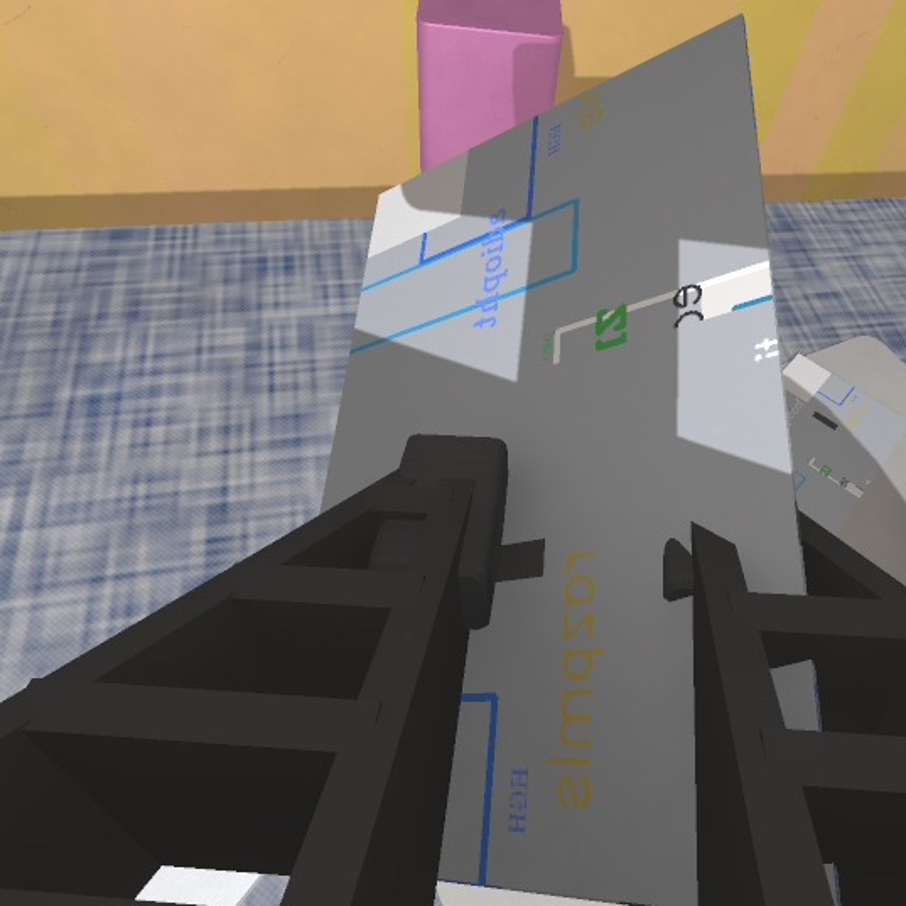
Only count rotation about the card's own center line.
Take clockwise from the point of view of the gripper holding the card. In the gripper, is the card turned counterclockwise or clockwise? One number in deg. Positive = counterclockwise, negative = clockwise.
30
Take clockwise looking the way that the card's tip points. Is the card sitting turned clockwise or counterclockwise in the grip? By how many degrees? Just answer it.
30 degrees counterclockwise
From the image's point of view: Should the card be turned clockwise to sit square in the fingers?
Yes
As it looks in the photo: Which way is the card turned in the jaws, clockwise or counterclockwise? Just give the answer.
Counterclockwise
